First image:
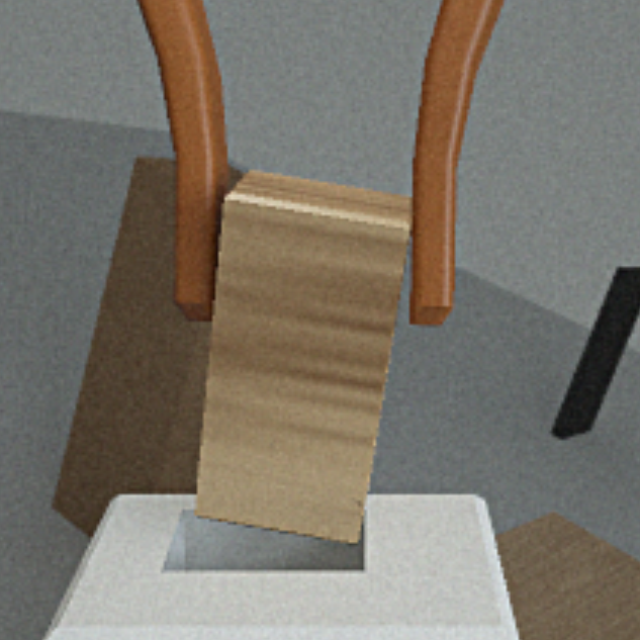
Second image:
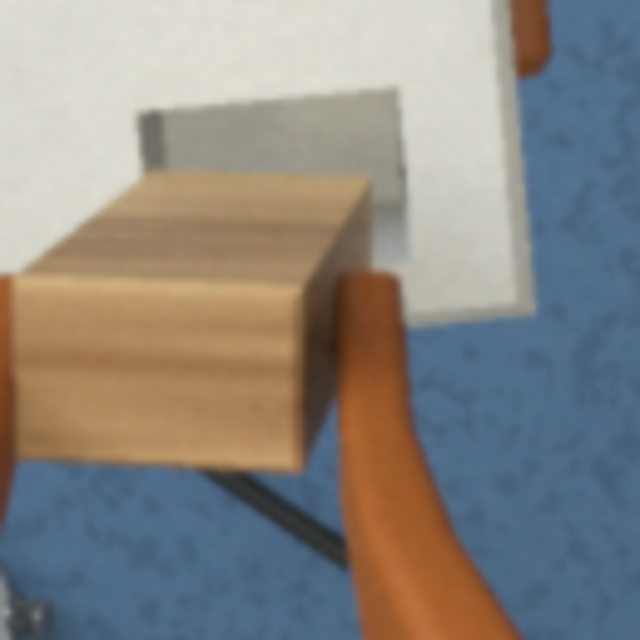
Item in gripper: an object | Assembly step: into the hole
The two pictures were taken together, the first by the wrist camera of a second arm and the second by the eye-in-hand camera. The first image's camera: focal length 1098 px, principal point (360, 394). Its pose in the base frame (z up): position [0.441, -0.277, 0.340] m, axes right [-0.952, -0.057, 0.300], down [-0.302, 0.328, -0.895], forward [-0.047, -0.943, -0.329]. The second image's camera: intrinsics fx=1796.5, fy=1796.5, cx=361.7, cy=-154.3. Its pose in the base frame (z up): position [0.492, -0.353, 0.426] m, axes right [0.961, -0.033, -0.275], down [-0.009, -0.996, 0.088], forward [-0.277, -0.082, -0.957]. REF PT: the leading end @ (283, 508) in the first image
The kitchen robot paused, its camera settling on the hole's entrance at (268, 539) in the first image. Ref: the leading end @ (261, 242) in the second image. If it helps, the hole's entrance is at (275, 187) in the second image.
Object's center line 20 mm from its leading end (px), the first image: (303, 361)
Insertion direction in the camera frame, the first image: [0.00, 0.94, 0.35]
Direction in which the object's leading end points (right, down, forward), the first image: [-0.14, 0.90, 0.41]
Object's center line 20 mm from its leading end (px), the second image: (215, 300)
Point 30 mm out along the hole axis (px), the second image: (266, 291)
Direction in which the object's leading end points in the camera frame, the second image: [0.12, -0.01, 0.99]
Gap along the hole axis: 2.1 mm
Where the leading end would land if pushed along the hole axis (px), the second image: (262, 235)
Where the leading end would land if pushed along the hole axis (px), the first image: (284, 523)
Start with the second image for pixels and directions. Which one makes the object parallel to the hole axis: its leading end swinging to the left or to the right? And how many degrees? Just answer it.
9 deg left
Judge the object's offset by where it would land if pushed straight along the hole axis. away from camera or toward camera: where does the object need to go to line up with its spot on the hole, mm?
toward camera, 4.4 mm
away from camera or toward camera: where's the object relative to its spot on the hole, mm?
away from camera, 4.4 mm
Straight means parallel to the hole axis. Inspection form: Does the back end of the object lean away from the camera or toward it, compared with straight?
The back end leans 2° toward the camera.
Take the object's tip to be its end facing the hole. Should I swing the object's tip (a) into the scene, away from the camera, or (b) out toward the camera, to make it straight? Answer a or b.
b
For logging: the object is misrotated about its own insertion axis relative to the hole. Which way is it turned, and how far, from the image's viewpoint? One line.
clockwise 5 degrees
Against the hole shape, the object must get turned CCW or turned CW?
CCW
